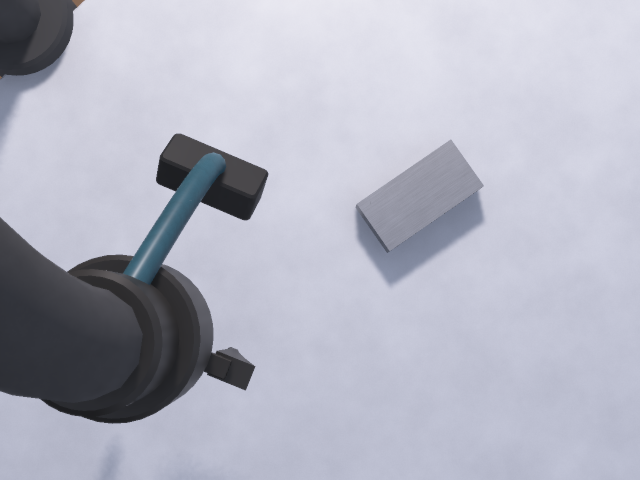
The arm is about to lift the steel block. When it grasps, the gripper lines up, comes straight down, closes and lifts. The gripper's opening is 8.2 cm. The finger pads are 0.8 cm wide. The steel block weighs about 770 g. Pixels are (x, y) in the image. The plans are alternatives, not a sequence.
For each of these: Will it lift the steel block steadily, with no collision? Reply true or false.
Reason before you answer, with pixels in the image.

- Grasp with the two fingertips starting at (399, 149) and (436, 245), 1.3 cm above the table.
Way in: clear.
The fingers overlap it by 1.2 cm from their tips.
Width at the pads: 4.7 cm
Once gripped, the pads press on it about 15° from head-on.
Weight: about 770 g
Center of mass: (418, 196), 0.1 cm horizontally from the middle of where it's gripped
The pads can hold that.
Answer: true

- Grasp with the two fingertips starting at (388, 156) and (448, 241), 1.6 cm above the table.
Way in: clear.
The fingers overlap it by 0.9 cm from their tips.
Width at the pads: 4.4 cm
Once gripped, the pads press on it head-on.
Weight: about 770 g
Center of mass: (418, 196), 0.2 cm horizontally from the middle of where it's gripped
The pads can hold that.
Answer: true
